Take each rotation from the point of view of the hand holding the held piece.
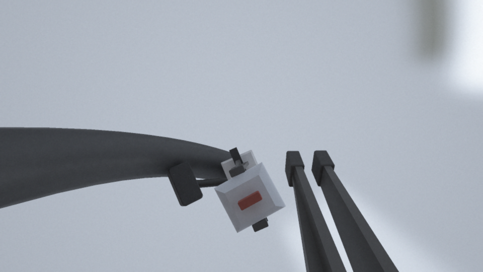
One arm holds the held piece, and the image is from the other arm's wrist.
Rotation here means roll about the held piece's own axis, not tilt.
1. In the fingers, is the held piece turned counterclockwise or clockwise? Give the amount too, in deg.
Clockwise, 5 degrees

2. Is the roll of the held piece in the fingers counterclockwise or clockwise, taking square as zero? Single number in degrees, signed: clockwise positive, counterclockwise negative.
5
